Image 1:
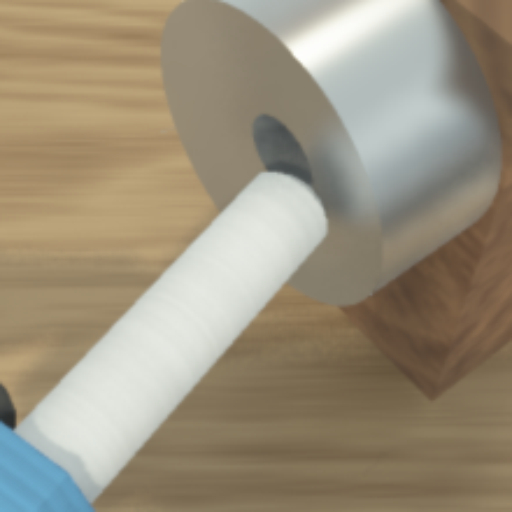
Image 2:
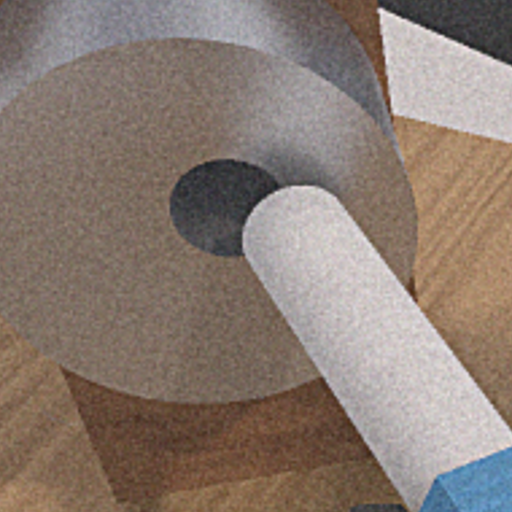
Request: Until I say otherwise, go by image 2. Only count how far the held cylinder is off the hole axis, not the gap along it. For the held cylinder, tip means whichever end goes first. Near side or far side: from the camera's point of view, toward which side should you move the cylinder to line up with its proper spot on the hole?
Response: Near side
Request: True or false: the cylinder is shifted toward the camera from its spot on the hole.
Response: False
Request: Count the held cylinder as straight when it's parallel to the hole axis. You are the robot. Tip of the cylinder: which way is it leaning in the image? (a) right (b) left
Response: b
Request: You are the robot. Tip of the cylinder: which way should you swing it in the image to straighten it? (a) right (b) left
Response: a
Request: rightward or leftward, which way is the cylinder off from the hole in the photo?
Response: rightward
